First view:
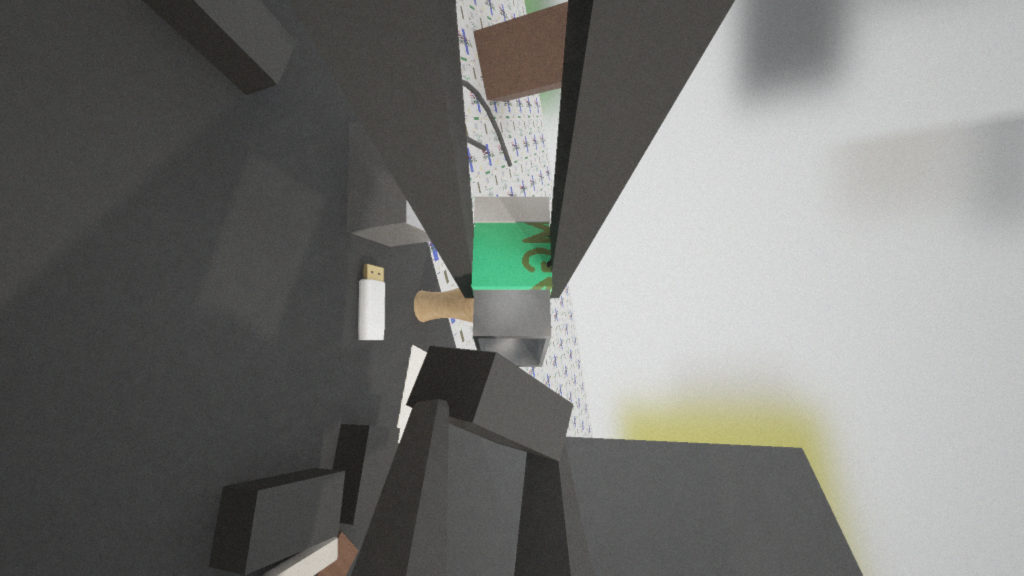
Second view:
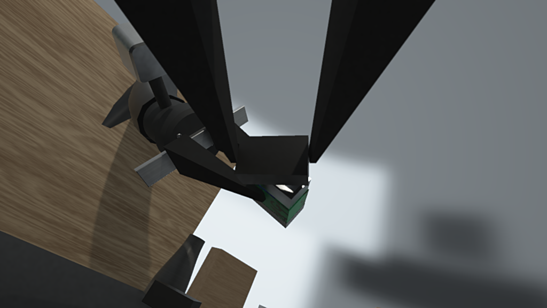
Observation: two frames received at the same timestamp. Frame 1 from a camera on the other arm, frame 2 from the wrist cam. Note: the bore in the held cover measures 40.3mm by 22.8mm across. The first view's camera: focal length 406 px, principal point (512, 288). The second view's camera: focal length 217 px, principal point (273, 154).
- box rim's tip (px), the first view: (511, 353)
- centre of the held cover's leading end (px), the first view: (505, 375)
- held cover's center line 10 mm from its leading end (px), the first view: (495, 407)
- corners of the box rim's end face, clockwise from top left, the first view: (472, 335), (551, 335), (542, 367), (481, 367)
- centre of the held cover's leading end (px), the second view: (276, 166)
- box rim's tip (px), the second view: (279, 172)
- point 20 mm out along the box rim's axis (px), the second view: (281, 154)
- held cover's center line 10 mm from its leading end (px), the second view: (274, 160)
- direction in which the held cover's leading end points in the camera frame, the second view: [0.18, 0.45, 0.87]
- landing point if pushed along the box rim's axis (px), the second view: (276, 172)
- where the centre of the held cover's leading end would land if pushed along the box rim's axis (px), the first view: (505, 352)

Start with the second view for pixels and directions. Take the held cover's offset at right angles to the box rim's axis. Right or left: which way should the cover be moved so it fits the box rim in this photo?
right

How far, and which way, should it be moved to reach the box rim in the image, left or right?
2.4 mm right

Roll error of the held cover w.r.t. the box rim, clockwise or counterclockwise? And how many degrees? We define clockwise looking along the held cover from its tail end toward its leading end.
36 deg counterclockwise

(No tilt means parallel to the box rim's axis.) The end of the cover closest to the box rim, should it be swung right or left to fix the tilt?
It should be swung left.

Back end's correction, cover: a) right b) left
a

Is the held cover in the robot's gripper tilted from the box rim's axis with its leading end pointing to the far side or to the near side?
far side

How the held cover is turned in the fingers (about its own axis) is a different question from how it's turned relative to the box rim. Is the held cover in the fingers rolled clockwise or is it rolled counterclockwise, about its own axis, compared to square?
clockwise

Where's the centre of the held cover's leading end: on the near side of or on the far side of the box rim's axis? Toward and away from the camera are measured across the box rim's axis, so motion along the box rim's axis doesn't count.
near side

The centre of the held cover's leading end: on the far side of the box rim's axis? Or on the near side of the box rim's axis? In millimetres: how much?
0.8 mm to the near side

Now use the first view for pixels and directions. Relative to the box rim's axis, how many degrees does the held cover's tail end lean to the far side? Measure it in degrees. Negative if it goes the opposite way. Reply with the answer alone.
-1
